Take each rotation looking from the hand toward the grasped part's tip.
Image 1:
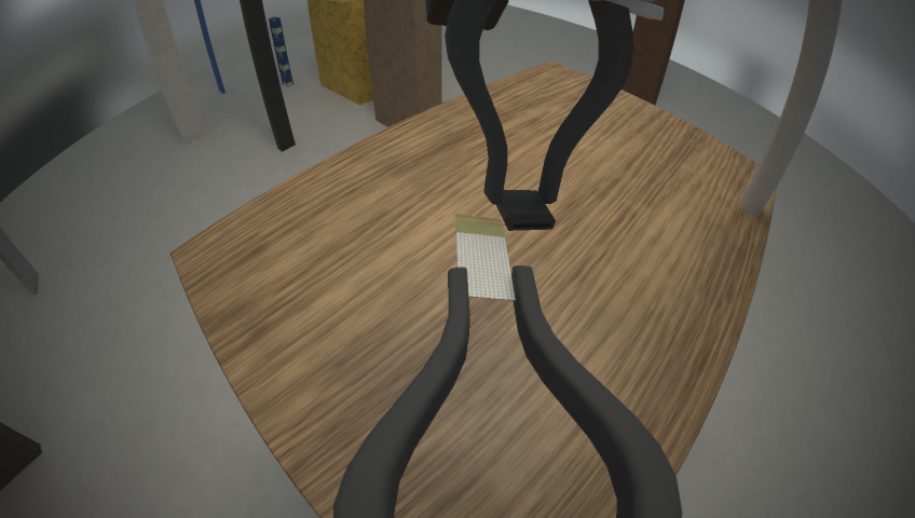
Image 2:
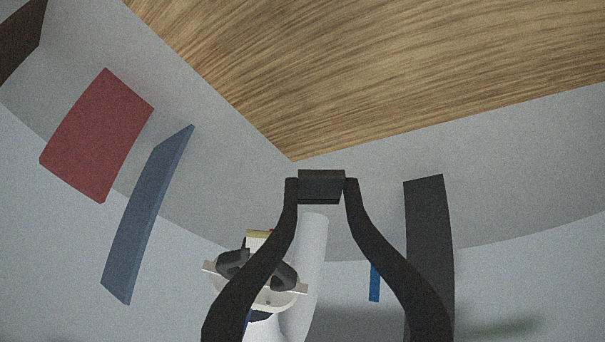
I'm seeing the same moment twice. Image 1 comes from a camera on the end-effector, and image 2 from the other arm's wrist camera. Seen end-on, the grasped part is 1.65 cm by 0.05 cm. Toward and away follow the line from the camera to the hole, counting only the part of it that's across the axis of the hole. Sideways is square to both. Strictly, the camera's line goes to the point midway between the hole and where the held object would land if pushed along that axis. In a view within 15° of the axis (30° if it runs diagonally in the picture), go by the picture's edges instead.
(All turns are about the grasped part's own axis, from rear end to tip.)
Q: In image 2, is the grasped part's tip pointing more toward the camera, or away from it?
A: Toward
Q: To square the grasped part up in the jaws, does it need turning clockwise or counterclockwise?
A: Counterclockwise
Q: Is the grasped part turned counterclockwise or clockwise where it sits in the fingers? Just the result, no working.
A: Clockwise
